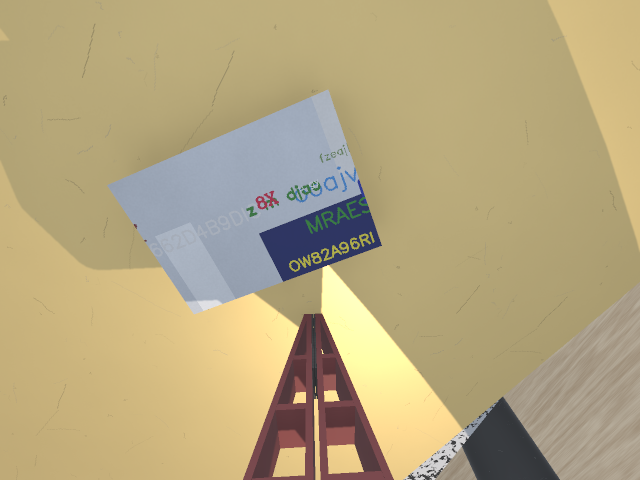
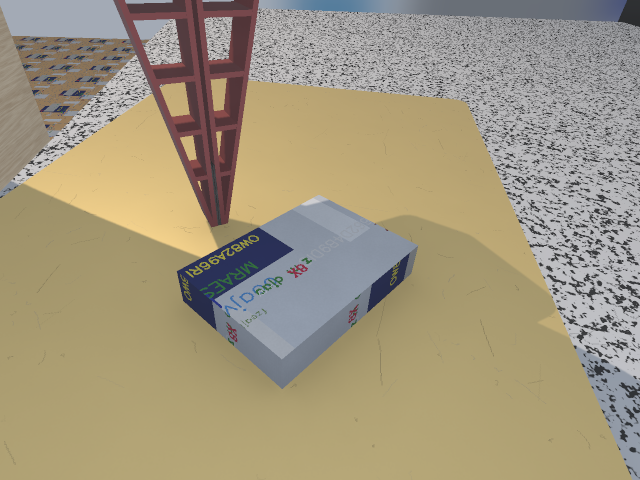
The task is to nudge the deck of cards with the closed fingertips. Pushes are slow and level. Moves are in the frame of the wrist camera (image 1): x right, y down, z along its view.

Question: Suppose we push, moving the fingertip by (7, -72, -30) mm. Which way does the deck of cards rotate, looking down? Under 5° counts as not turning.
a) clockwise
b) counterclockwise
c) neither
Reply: b
